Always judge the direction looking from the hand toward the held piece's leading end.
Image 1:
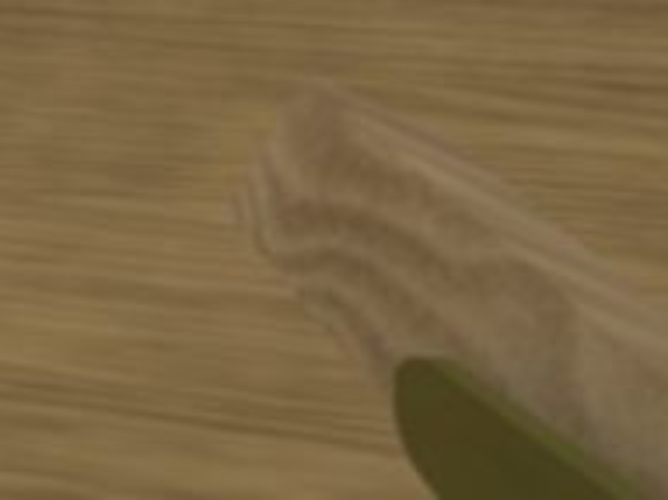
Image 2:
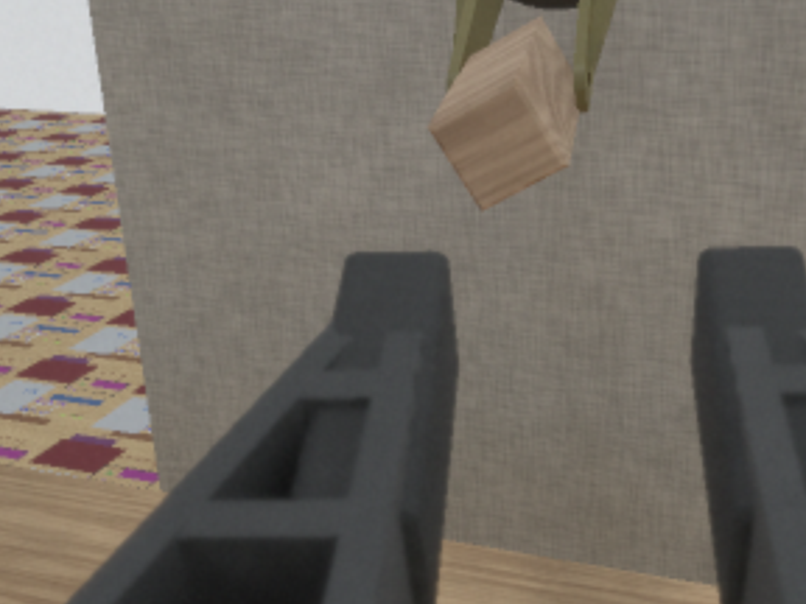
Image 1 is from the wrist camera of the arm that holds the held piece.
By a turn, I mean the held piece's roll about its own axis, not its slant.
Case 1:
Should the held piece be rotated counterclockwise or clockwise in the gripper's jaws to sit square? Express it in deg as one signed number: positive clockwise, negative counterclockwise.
-25

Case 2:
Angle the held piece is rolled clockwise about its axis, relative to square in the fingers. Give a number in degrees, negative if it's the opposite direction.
25
